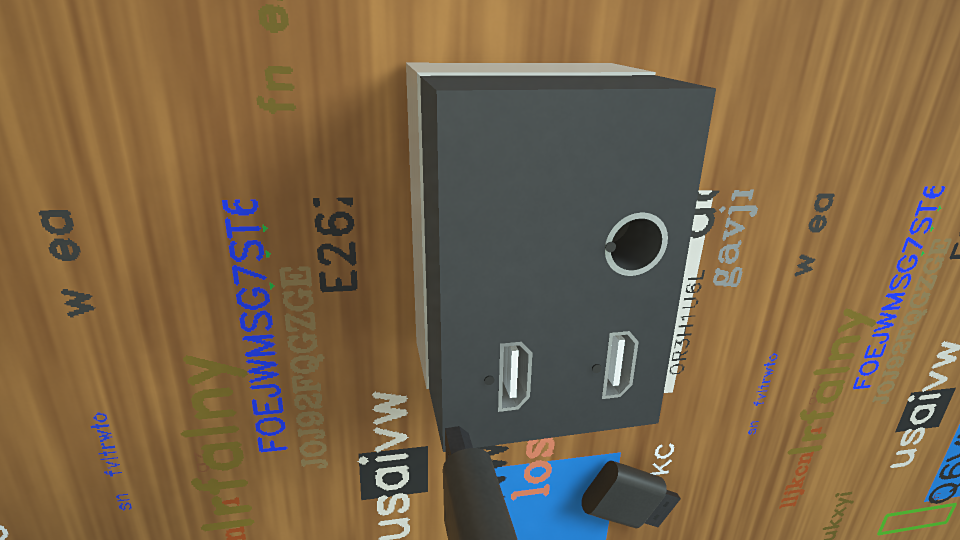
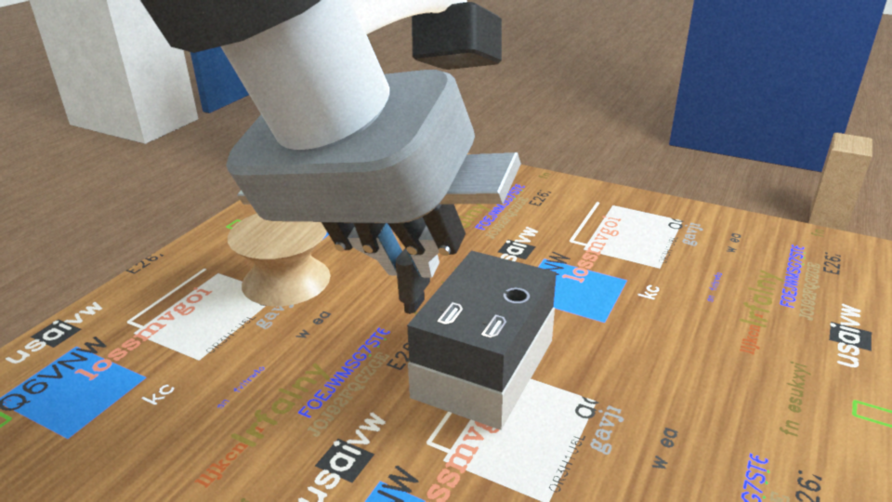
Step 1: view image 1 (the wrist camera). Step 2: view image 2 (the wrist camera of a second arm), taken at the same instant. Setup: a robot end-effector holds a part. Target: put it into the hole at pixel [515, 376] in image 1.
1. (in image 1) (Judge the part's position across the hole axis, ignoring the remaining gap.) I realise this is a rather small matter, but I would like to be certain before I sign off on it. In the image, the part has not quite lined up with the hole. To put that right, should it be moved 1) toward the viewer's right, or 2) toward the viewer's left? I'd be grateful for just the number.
1

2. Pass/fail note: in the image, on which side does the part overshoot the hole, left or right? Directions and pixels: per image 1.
Left

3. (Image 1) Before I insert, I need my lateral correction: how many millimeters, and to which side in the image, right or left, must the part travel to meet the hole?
16 mm, right

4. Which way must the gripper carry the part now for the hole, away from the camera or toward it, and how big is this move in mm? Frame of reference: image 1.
Toward the camera, 6 mm.

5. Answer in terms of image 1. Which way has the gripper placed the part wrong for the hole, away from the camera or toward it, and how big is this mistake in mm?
Away from the camera, 6 mm.

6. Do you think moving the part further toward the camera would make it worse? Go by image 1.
No

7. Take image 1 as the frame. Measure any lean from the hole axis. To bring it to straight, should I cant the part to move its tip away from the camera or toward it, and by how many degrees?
Tip away from the camera, 4°

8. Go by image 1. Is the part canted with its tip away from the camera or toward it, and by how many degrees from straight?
Tip toward the camera, 4°
